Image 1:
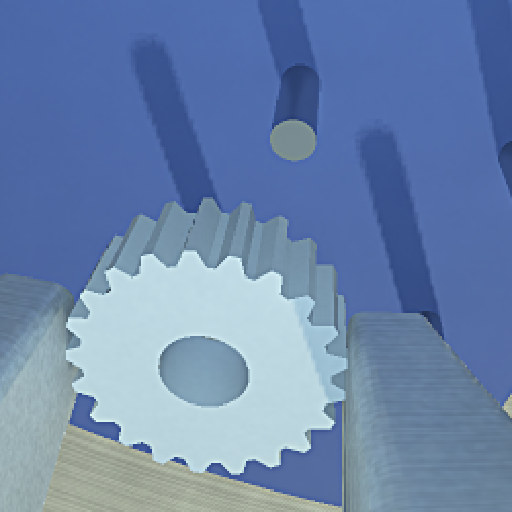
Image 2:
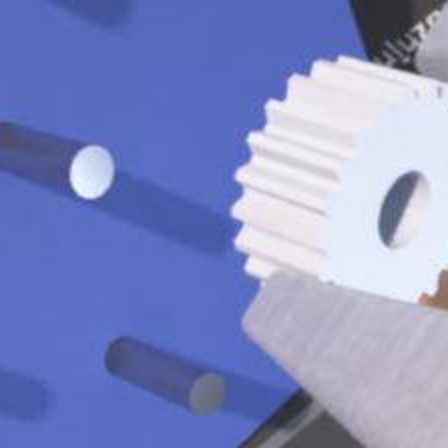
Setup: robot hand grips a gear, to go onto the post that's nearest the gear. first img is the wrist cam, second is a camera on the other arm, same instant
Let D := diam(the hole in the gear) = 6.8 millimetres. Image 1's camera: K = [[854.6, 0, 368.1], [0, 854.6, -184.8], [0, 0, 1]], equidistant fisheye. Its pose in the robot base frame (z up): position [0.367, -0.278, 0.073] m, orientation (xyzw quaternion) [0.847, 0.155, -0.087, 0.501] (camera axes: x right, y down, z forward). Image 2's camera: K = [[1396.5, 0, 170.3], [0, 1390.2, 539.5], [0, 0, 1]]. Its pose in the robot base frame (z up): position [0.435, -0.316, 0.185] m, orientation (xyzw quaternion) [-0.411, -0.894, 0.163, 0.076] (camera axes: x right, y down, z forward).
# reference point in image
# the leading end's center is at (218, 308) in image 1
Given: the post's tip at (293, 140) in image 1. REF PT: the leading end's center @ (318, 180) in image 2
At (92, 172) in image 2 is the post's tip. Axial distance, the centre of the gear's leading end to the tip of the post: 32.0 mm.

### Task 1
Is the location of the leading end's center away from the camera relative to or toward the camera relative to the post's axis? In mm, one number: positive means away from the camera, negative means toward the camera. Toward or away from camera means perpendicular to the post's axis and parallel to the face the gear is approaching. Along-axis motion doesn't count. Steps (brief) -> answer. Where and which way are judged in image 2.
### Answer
Image 2: leading end at (318, 180), post at (92, 172)
Image 1: leading end at (218, 308), post at (293, 140)
Let g be the gap along the axis, d the offset away from image 2's camera, and s the offset downward in image 2
s ≈ -4.7 mm
In image 2 it looks 19.5 mm out along the axis: 0.59 g + 0.81 d + 0.02 s = 19.5
In image 1 it looks 15.6 mm out along the axis: 0.45 g - 0.79 d - 0.41 s = 15.6
Solving: g = 32.0 mm, d = 0.9 mm
Answer: +0.9
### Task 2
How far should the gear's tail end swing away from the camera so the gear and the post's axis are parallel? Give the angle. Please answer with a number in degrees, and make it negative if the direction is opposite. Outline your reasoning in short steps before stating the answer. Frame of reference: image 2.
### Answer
If it were straight, the gear would be seen about 45° from end-on
It's seen about 51° from end-on
Its tail end leans 51 - 45 = 6° away from the camera, so its leading end points toward the camera
Answer: -6
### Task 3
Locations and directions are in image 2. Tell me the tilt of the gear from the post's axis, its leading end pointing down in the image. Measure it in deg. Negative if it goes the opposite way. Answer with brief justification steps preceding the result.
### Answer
Leading end at (318, 180)
10 mm back along its center line: (405, 210)
If it were straight, that would be at (399, 201)
The difference has a component of 7.4 px down in the image
At about 12.28 px/mm, that's 7.4 / 12.28 = 0.6 mm
Its tail end leans asin(0.6 / 10) = 3° that way, so its leading end points up in the image
Answer: -3
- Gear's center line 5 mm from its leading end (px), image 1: (211, 339)
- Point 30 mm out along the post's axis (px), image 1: (275, 290)
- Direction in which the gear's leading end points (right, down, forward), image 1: [-0.05, 0.04, 1.00]
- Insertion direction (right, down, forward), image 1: [-0.03, -0.08, 1.00]
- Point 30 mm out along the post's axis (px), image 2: (280, 227)
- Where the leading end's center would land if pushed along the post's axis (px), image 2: (110, 128)
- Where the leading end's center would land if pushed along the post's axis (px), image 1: (253, 145)
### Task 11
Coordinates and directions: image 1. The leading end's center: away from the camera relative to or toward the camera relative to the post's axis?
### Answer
Away
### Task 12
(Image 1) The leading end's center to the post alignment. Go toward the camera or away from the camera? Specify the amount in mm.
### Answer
Toward, 1.6 mm
